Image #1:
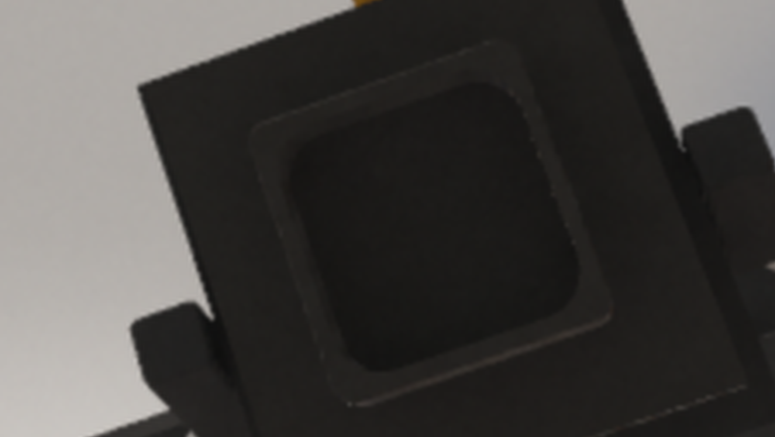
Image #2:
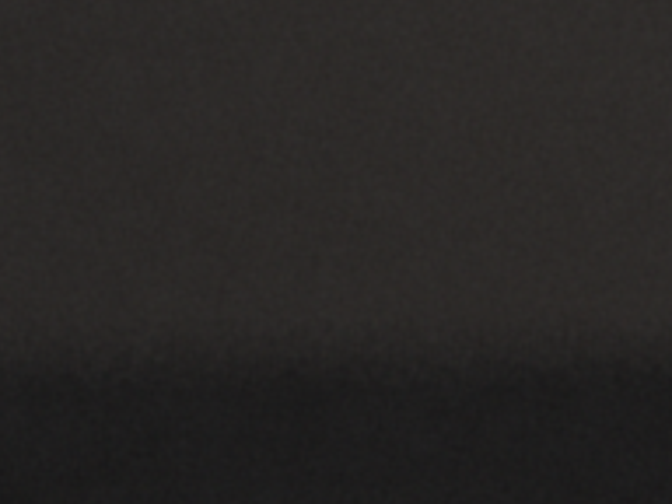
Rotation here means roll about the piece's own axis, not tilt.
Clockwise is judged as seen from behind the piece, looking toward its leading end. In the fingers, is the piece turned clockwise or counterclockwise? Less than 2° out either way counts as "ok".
ok
